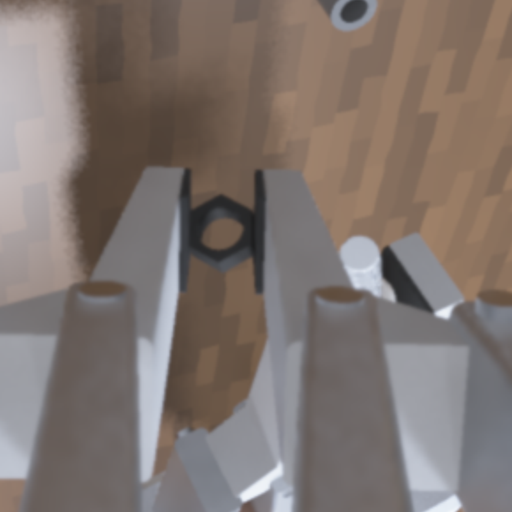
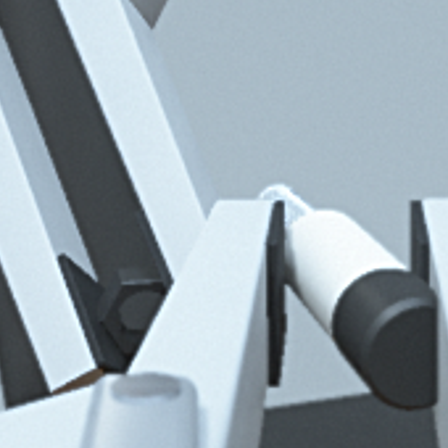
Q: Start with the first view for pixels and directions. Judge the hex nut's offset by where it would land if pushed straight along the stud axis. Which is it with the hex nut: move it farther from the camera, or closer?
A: Move it closer to the camera, 7.8 mm.

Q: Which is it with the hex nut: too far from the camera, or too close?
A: Too far from the camera, 7.8 mm.

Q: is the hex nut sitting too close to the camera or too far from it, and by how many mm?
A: too far from the camera, 7.8 mm

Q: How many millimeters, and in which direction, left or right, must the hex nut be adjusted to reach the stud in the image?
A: 19.2 mm, right

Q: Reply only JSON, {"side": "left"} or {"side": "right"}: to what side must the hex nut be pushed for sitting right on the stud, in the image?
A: {"side": "right"}

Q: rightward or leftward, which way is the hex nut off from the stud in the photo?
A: leftward
